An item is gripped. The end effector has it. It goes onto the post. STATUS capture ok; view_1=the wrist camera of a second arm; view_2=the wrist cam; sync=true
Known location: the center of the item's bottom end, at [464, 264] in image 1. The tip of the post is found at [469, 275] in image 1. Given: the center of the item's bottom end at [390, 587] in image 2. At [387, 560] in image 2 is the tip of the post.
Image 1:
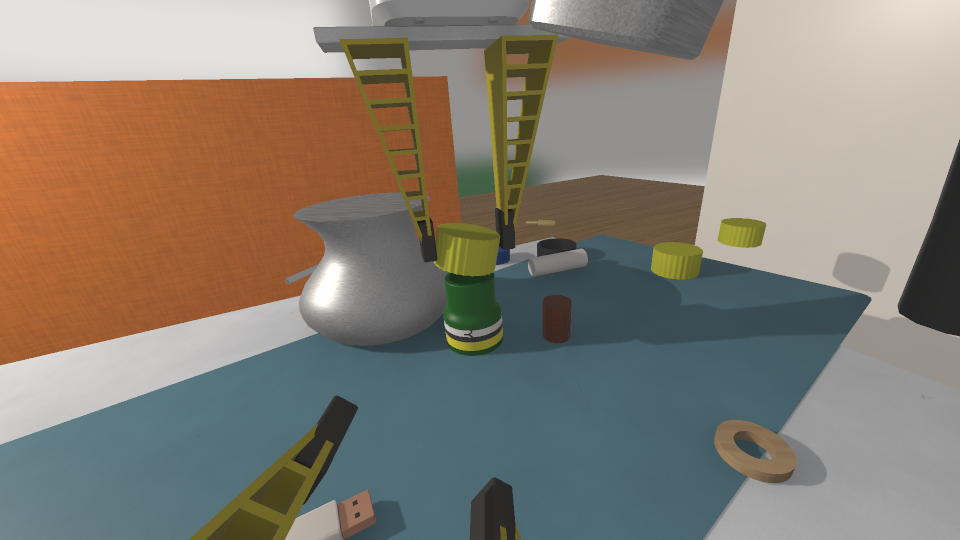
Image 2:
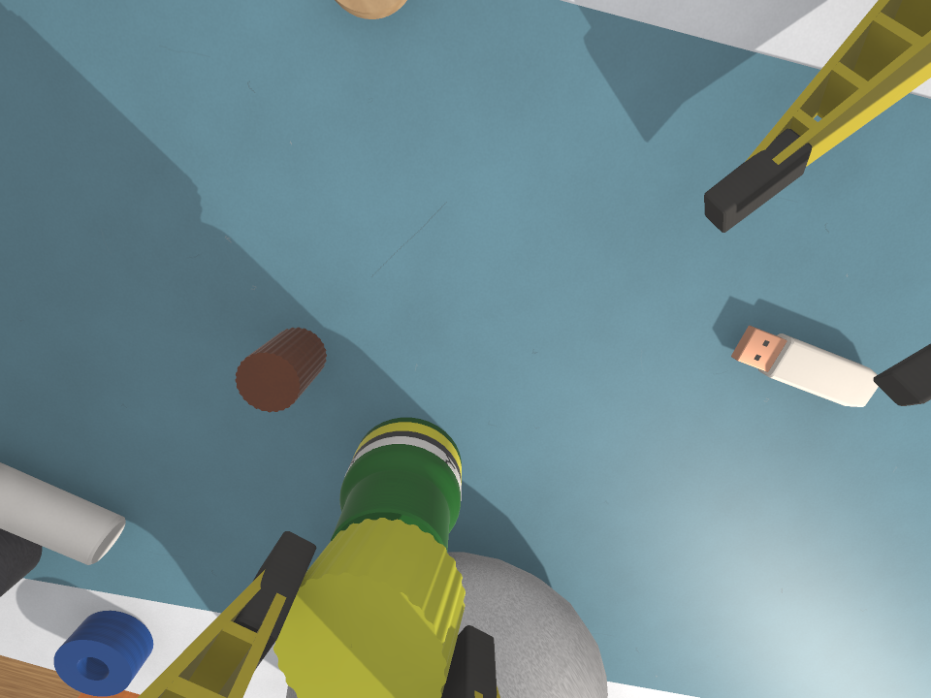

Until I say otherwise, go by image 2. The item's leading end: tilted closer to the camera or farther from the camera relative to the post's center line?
farther
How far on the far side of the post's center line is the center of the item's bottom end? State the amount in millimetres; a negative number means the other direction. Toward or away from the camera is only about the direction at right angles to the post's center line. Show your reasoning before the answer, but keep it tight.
Image 2: leading end at [390, 587], post at [387, 560]
Image 1: leading end at [464, 264], post at [469, 275]
Let g be the gap along the axis, d the offset away from image 2's camera, and s the offset to the right in image 2
s ≈ 2.5 mm
In image 2 it looks 6.3 mm out along the axis: 0.68 g + 0.73 d - 0.01 s = 6.3
In image 1 it looks 7.6 mm out along the axis: 0.92 g + 0.33 d - 0.21 s = 7.6
Solving: g = 8.6 mm, d = 0.7 mm
=> 0.7
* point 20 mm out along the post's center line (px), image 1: [466, 247]
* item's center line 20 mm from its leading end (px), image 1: [468, 234]
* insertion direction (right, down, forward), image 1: [0.07, 0.92, 0.38]
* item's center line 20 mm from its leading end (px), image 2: [361, 647]
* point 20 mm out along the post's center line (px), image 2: [373, 621]
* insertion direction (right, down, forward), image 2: [0.01, -0.31, 0.95]
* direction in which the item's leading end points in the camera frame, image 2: [0.18, -0.17, 0.97]
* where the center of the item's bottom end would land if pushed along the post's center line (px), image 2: [395, 563]
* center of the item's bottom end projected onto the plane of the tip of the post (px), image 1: [465, 276]
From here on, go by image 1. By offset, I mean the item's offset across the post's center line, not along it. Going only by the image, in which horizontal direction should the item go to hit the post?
Rightward
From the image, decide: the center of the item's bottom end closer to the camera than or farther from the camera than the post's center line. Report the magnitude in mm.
closer, 0.8 mm
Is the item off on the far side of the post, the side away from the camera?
No
